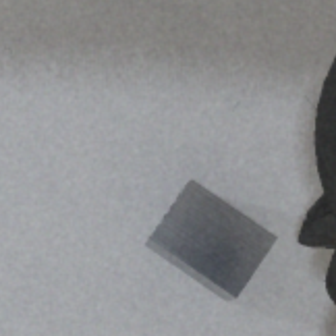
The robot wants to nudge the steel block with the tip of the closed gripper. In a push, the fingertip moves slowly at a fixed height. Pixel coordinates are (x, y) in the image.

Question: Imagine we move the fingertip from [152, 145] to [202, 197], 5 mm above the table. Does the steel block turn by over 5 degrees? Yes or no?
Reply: Yes
